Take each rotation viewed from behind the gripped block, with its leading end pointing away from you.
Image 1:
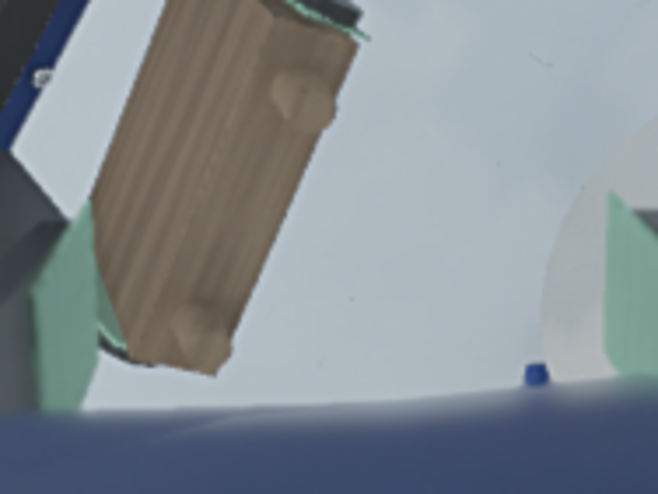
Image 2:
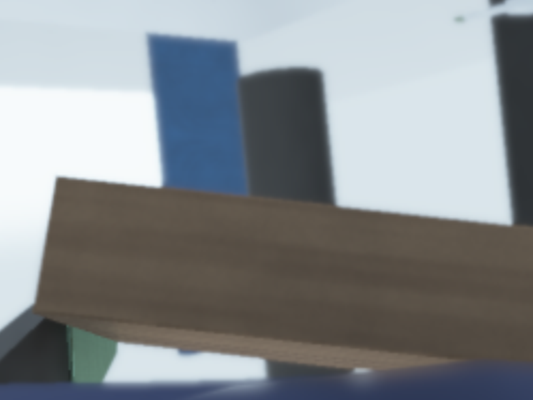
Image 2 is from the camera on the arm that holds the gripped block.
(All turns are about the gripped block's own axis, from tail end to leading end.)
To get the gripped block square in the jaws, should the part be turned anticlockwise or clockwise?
Anticlockwise

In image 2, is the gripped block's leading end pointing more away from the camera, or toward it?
Away
